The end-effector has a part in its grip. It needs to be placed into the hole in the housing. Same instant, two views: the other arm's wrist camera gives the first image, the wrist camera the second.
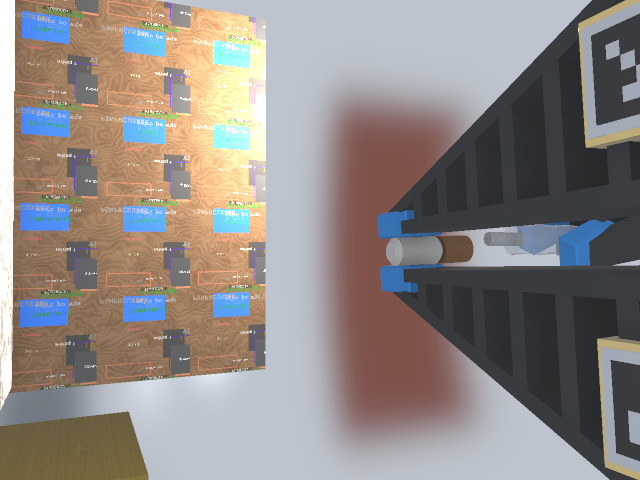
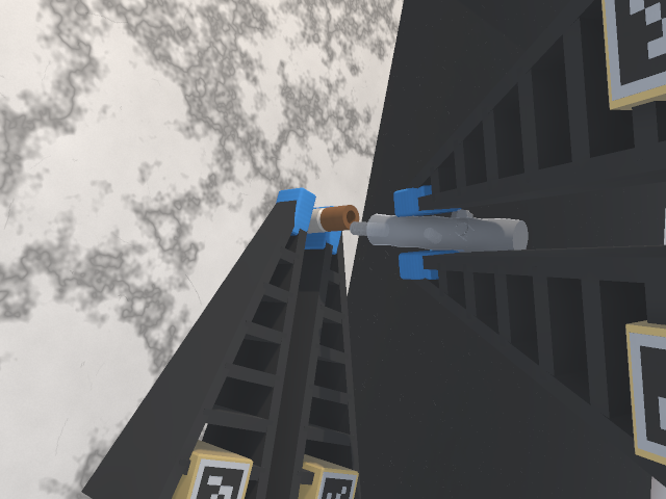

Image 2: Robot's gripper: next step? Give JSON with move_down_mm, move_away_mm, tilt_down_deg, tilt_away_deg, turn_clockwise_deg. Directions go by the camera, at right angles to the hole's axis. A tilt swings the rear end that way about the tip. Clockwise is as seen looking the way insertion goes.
{"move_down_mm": -3.3, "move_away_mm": 4.1, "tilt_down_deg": -6, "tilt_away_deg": 0, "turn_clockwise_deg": 0}
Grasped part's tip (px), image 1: (487, 238)
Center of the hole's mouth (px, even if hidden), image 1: (464, 248)
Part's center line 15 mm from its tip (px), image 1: (532, 239)
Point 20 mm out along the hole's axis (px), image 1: (519, 246)
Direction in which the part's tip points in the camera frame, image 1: [-0.95, -0.01, -0.32]
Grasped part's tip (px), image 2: (353, 228)
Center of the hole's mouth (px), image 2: (351, 217)
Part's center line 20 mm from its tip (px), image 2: (412, 231)
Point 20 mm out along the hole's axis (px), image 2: (406, 211)
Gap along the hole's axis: 4.2 mm
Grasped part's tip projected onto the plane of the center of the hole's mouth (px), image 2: (342, 229)
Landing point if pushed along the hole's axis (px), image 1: (475, 239)
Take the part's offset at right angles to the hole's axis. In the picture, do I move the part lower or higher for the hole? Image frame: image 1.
Move it lower in the picture.
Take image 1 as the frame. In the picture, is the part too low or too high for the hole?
It's too high in the picture.
